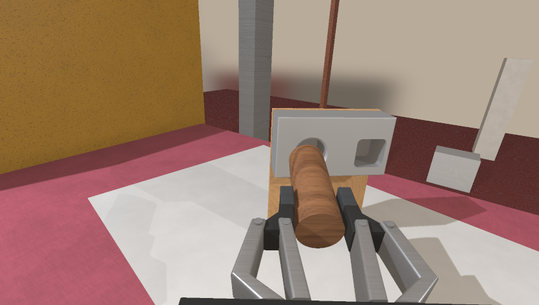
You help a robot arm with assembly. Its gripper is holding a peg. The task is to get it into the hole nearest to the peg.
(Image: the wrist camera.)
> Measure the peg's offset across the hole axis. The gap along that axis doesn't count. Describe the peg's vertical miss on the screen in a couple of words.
Too far up
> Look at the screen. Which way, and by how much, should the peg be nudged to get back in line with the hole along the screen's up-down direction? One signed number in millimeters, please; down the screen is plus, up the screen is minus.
+11.3 mm
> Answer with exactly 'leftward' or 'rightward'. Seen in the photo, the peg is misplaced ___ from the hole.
leftward
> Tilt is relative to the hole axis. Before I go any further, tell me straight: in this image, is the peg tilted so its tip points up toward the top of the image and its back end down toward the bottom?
Yes
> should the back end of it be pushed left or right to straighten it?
right
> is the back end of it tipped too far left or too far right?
left
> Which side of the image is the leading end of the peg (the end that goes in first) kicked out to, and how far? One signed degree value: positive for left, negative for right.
-8°
